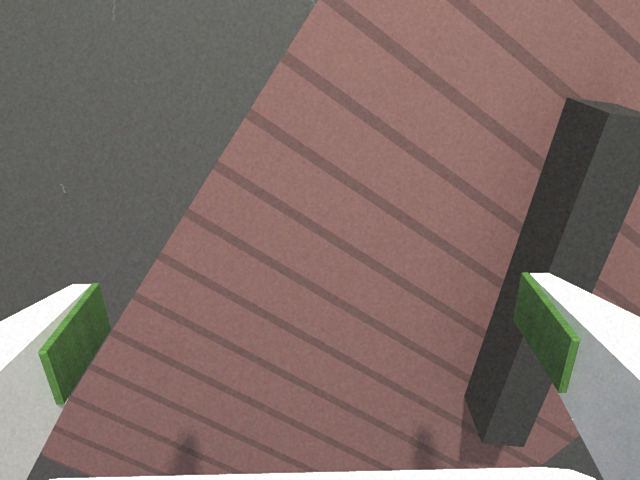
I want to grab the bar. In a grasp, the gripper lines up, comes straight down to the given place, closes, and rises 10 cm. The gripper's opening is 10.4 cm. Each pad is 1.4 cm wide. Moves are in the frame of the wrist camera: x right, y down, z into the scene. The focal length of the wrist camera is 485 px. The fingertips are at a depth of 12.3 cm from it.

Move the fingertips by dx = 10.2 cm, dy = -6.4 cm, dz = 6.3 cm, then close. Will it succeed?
Yes

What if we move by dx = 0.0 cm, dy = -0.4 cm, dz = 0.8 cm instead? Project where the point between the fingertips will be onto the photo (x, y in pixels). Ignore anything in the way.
(311, 284)

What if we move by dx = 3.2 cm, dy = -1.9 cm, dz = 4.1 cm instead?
(408, 228)

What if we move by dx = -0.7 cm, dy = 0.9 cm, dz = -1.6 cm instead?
(276, 351)

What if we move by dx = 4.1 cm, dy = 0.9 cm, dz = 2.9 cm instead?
(445, 319)

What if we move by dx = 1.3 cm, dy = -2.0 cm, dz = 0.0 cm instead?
(361, 223)

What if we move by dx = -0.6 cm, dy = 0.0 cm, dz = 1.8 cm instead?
(291, 293)

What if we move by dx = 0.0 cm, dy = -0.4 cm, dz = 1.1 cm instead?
(311, 281)
